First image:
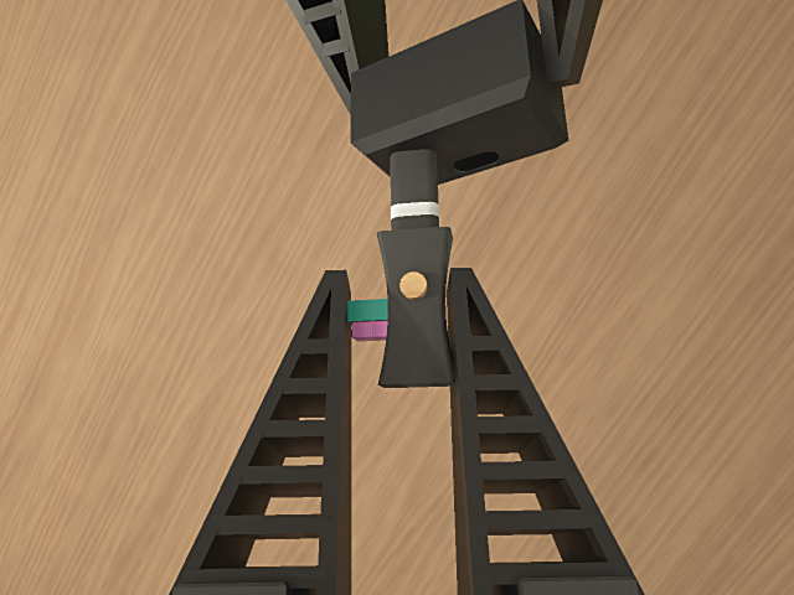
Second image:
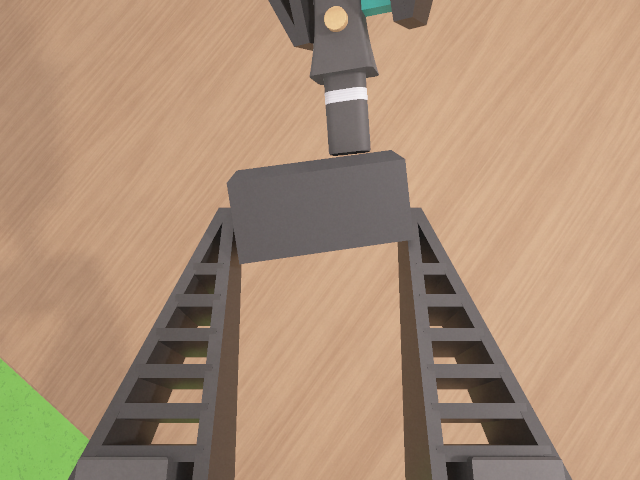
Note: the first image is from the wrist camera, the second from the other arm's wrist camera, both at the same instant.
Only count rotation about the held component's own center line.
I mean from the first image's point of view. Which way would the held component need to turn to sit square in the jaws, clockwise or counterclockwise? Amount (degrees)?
Clockwise, 8.8 degrees
